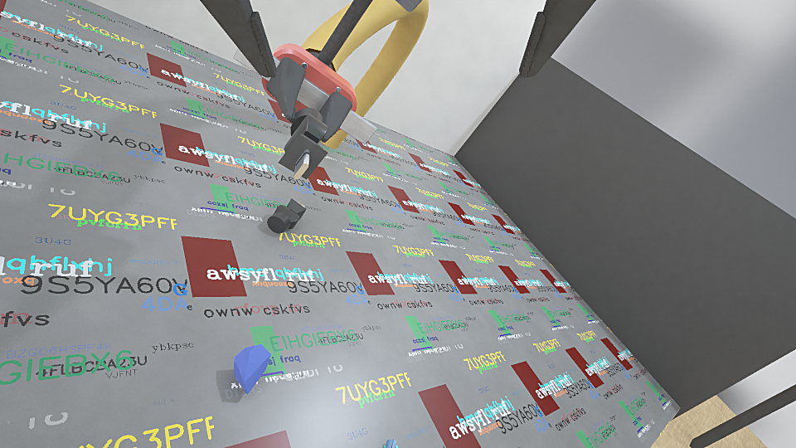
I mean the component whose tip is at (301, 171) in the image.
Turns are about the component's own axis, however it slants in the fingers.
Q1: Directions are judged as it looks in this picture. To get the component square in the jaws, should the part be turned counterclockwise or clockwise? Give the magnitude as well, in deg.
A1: 2° counterclockwise
